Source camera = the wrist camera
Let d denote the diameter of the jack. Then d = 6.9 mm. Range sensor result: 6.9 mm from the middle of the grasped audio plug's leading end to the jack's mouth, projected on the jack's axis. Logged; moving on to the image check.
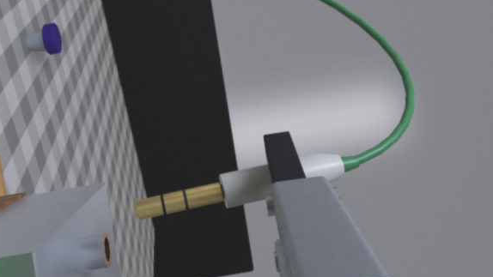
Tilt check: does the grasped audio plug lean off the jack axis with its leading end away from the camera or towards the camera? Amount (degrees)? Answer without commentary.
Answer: 4.7° towards
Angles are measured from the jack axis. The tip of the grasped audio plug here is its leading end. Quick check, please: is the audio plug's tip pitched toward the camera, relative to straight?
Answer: Yes
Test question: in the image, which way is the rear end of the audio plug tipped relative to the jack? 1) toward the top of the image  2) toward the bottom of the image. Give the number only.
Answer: 1
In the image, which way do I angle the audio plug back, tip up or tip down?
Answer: Tip up
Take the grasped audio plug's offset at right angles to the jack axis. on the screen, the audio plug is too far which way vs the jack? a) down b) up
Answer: b
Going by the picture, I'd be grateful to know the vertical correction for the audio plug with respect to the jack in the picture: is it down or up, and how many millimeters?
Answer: Down, 10 mm
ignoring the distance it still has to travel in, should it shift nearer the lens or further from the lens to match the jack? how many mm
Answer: nearer the lens, 17 mm
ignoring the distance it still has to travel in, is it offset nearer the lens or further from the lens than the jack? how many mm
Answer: further from the lens, 17 mm
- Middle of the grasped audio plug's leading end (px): (135, 210)
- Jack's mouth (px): (107, 249)
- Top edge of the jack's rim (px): (105, 237)
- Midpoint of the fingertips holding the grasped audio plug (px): (281, 171)
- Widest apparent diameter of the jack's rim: 25 px
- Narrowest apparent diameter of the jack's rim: 5 px
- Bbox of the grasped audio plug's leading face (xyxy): [133, 204, 136, 217]
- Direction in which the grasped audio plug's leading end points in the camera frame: [-0.98, 0.19, -0.09]
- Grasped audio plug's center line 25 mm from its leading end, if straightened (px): (209, 198)
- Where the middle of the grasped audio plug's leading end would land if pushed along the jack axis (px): (114, 214)
